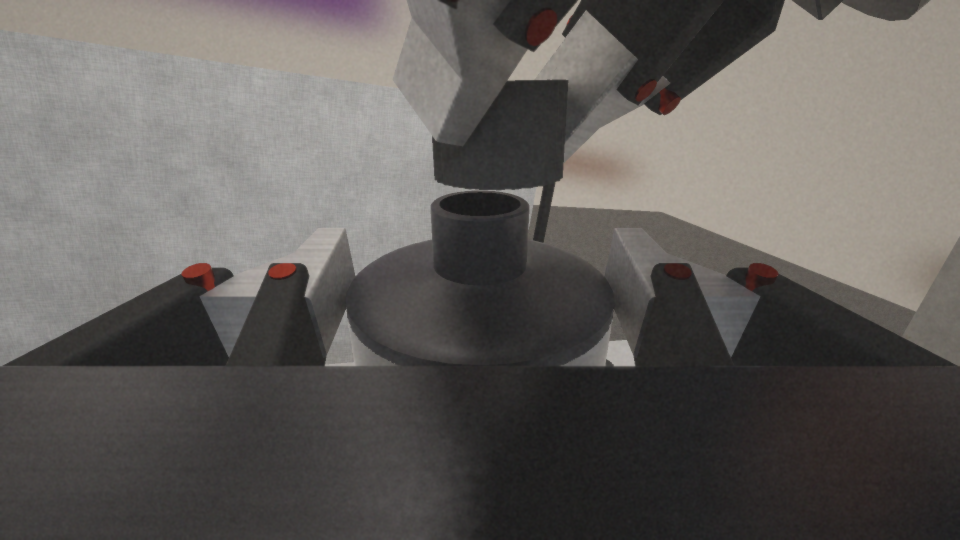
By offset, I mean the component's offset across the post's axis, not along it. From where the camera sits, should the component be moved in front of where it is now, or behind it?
behind

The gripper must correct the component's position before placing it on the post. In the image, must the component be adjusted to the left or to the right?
To the left

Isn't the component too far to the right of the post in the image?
Yes

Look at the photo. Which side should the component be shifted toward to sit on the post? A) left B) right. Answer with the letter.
A

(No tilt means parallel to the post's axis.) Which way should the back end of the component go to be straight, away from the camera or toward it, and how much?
Toward the camera, 2 degrees.

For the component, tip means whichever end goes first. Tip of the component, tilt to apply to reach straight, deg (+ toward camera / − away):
-2°
